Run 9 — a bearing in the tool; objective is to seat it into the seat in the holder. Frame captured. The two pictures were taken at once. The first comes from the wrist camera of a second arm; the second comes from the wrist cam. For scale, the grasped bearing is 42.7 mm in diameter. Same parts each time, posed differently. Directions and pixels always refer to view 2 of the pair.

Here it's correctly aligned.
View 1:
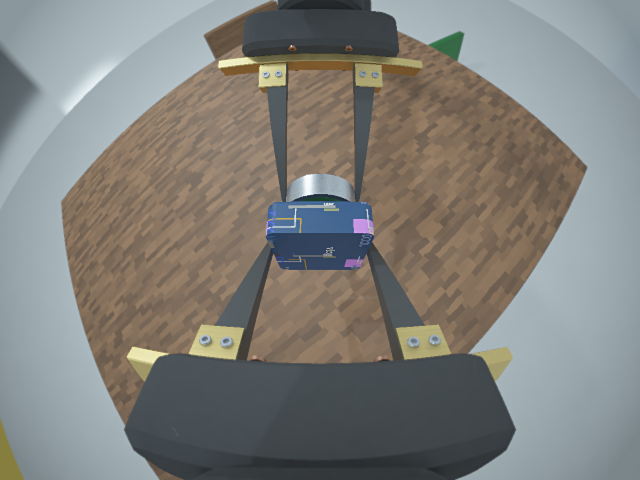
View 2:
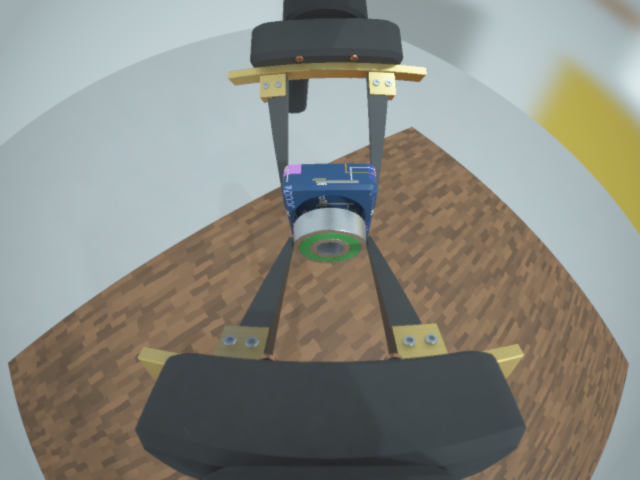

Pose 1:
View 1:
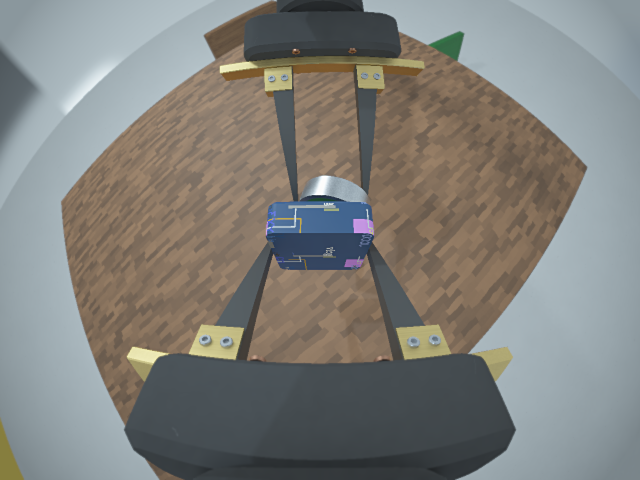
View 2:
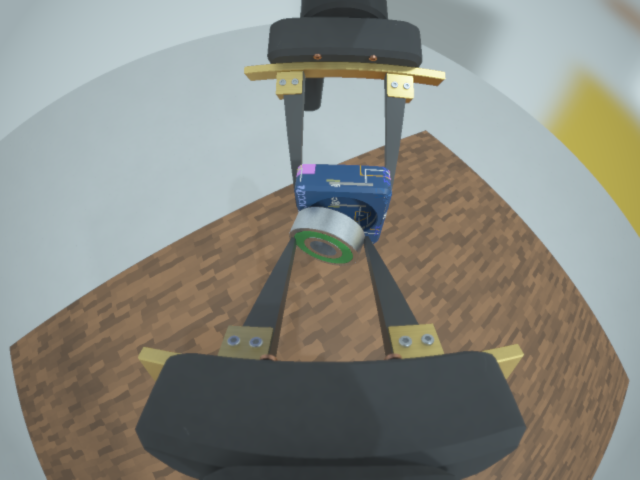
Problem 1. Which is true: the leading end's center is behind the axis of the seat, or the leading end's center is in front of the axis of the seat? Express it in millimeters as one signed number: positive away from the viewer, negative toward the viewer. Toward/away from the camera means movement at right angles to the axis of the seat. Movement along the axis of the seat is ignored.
1.0
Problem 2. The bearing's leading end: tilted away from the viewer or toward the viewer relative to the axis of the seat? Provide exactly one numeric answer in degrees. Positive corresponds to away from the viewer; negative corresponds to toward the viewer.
-1
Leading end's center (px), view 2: [330, 229]

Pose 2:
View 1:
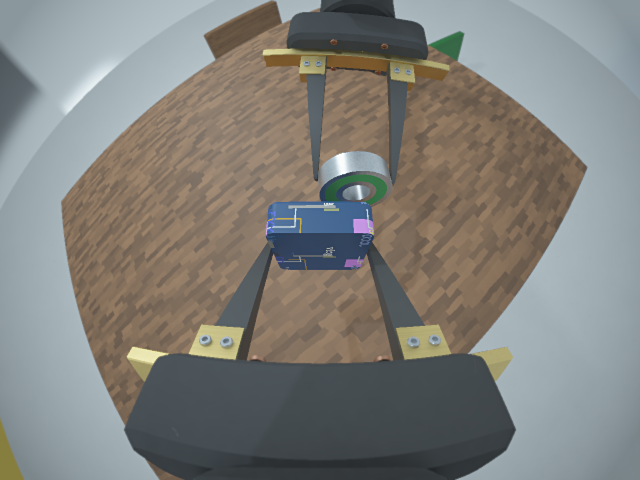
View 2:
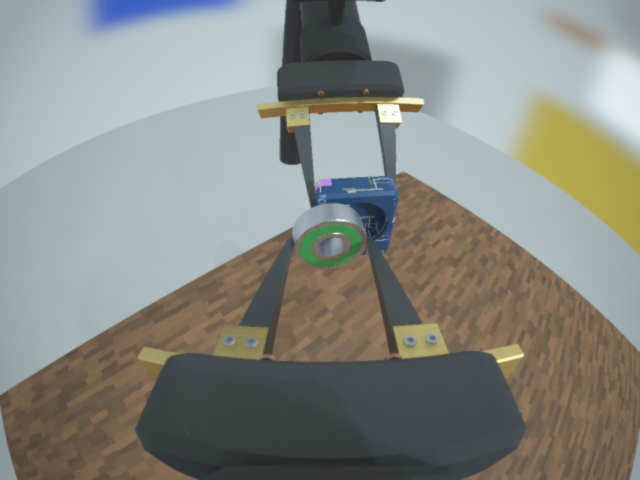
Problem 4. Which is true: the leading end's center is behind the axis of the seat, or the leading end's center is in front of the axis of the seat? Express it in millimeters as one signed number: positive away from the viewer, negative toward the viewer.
-15.9
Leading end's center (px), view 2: [327, 230]

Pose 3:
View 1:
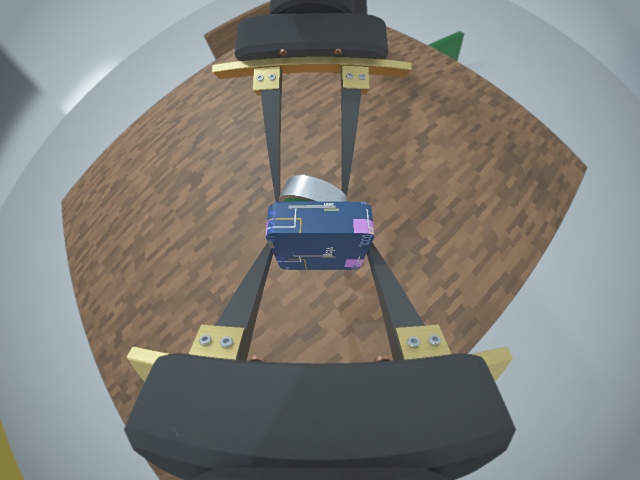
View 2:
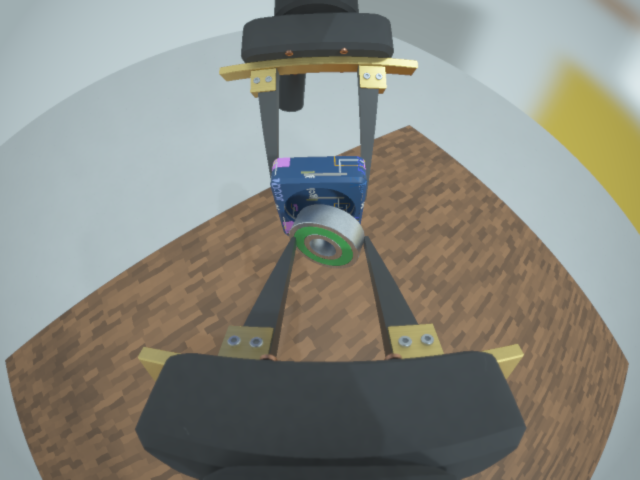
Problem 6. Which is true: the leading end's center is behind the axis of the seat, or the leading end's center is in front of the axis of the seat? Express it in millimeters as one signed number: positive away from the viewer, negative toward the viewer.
4.4
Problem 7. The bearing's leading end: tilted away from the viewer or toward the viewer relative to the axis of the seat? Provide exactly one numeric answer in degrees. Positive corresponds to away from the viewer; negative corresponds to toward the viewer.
7
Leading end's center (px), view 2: [330, 230]

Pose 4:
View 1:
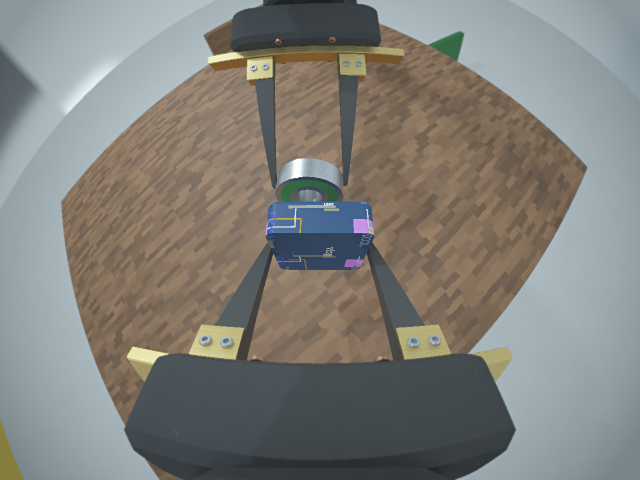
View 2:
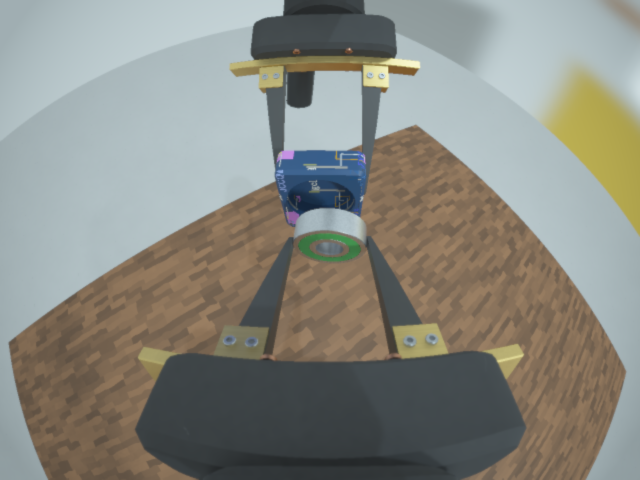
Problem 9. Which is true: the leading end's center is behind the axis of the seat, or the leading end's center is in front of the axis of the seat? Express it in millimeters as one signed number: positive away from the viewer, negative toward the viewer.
-0.5
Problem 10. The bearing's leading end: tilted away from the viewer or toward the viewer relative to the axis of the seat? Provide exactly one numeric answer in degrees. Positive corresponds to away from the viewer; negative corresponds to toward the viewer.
-1
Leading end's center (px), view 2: [331, 228]
